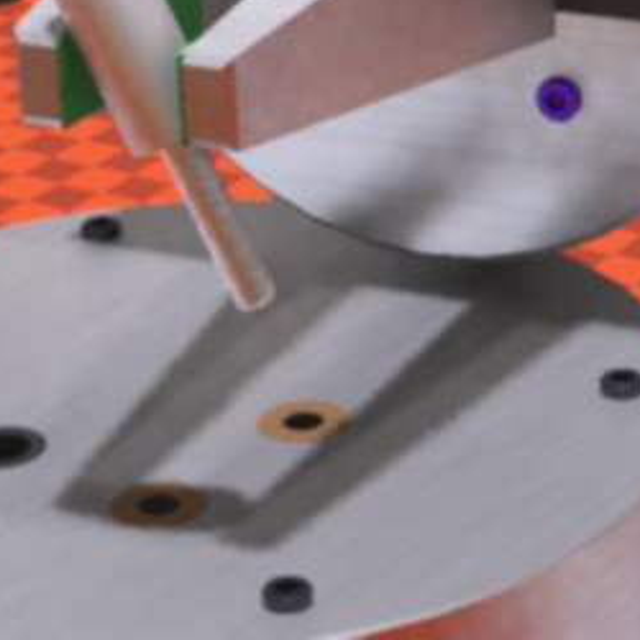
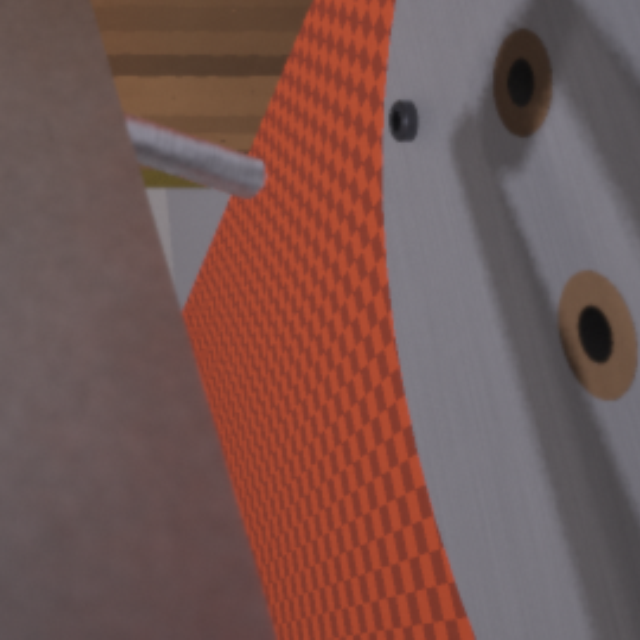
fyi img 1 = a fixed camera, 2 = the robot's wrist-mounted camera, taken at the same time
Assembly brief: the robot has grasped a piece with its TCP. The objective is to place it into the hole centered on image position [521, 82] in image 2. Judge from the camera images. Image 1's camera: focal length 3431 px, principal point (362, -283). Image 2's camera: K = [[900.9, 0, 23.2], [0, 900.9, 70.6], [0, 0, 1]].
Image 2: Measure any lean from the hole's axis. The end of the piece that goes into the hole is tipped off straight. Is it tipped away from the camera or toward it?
away
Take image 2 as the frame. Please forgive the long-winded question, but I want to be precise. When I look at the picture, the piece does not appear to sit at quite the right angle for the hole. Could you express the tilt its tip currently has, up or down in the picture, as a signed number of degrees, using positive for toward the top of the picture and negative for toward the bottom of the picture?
-17.4°
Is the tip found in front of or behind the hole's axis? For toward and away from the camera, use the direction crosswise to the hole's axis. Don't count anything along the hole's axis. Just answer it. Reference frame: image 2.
Behind
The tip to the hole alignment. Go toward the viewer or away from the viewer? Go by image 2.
Toward
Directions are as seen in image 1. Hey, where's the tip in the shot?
(259, 302)
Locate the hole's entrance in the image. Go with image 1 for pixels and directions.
(158, 505)
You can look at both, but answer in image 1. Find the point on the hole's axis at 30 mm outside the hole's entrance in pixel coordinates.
(139, 213)
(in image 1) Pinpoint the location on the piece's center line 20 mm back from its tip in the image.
(166, 114)
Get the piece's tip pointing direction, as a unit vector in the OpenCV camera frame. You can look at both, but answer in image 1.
[0.43, 0.90, 0.11]
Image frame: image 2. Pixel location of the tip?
(257, 180)
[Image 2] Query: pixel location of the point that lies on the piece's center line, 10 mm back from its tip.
(164, 148)
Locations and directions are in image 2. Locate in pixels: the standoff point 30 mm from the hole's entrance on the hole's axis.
(176, 81)
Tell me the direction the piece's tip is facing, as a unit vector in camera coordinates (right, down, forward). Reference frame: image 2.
[0.91, 0.32, 0.25]
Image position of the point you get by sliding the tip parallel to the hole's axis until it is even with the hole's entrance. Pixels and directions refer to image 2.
(485, 181)
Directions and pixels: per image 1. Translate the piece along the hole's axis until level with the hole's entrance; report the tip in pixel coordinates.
(271, 510)
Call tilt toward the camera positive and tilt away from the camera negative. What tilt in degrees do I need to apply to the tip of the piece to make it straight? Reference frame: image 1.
-9.0°
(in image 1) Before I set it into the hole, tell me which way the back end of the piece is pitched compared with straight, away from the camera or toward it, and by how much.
Away from the camera by 9.0°
